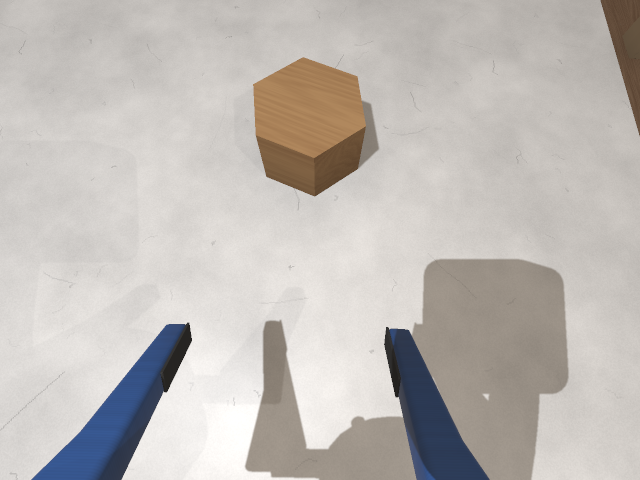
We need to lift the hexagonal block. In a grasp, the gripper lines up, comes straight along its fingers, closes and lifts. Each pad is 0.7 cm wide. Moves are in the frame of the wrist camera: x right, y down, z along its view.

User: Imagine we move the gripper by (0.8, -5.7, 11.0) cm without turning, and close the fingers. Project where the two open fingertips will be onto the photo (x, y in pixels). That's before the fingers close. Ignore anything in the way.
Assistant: (265, 194) and (367, 196)

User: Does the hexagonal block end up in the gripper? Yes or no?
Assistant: No

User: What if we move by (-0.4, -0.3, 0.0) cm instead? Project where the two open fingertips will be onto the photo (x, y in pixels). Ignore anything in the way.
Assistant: (177, 321) and (371, 325)

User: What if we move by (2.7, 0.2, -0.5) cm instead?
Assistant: (274, 343) and (477, 348)

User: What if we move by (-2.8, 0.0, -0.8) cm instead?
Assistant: (86, 338) and (294, 342)

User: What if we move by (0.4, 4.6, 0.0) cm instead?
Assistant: (202, 475) and (396, 479)
